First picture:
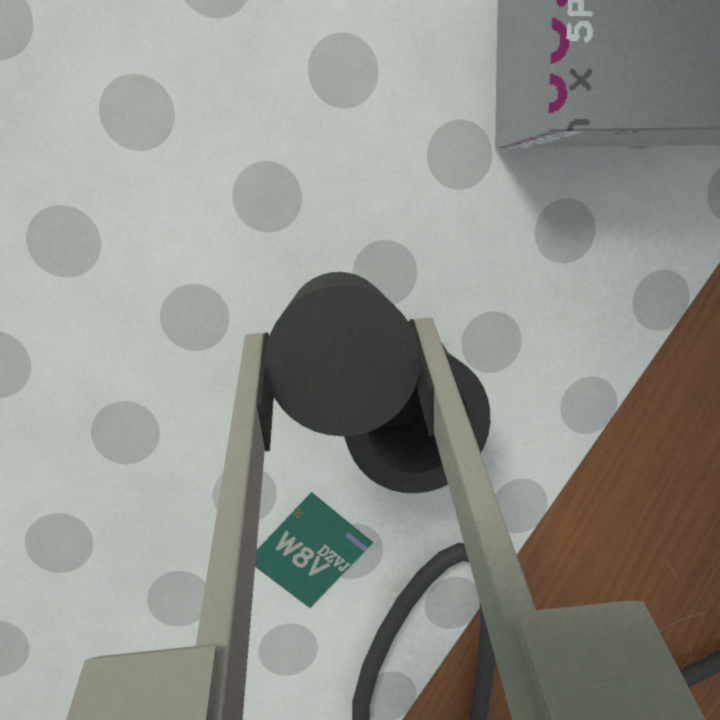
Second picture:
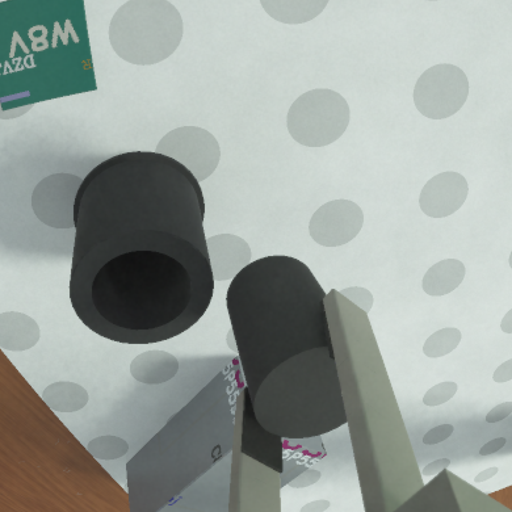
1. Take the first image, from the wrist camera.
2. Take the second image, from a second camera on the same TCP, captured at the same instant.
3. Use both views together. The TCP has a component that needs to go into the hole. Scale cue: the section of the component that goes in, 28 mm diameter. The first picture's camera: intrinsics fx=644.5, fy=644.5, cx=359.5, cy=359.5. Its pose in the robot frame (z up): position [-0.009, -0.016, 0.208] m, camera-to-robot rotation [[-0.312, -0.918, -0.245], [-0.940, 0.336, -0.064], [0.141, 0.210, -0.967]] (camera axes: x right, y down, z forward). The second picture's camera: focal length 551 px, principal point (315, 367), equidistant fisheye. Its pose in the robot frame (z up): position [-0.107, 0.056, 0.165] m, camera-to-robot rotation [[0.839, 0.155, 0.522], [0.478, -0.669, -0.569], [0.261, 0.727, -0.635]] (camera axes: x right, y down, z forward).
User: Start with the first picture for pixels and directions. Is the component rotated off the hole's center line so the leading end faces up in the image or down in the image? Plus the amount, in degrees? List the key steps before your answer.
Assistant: Leading end at (338, 323)
30 mm back along its center line: (341, 350)
If it were straight, that would be at (354, 346)
The difference has a component of 3.8 px down in the image
At about 4.73 px/mm, that's 3.8 / 4.73 = 0.8 mm
Its back end leans asin(0.8 / 30) = 2° that way, so its leading end points up in the image
So: Up, 2°
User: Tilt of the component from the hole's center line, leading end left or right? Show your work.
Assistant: Leading end at (338, 323)
30 mm back along its center line: (341, 350)
If it were straight, that would be at (354, 346)
The difference has a component of 13.3 px left
At about 4.79 px/mm, that's 13.3 / 4.79 = 2.8 mm
Its back end leans asin(2.8 / 30) = 5° that way, so its leading end points right
So: Right
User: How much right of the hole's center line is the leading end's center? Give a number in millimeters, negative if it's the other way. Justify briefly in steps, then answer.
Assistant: Leading end at (338, 323), hole at (419, 424)
Gap along the axis ≈ 4.1 mm
Pushed straight in, it lands at (337, 321)
Its miss has a component of 82.5 px left
Scale that way ≈ 3.71 px/mm
Offset = 82.5 / 3.71 = 22.2 mm
So: -22.2
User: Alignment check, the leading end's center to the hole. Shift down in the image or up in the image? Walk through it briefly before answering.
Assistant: Leading end at (338, 323), hole at (419, 424)
Gap along the axis ≈ 4.1 mm
Pushed straight in, it lands at (337, 321)
Its miss has a component of 105.4 px up in the image
Scale that way ≈ 3.66 px/mm
Offset = 105.4 / 3.66 = 28.8 mm
So: Down
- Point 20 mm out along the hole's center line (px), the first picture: (437, 449)
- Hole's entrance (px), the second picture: (141, 292)
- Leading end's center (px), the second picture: (271, 295)
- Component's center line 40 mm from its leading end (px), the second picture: (314, 392)
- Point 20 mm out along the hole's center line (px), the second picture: (144, 342)
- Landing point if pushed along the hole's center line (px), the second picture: (268, 286)
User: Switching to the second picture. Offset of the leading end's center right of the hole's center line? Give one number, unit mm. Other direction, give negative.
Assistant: 35.7
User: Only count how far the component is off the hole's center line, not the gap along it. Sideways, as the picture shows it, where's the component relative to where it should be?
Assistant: Too far right
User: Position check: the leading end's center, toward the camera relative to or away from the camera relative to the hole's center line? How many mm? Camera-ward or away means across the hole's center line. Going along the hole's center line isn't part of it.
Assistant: Away, 6.9 mm
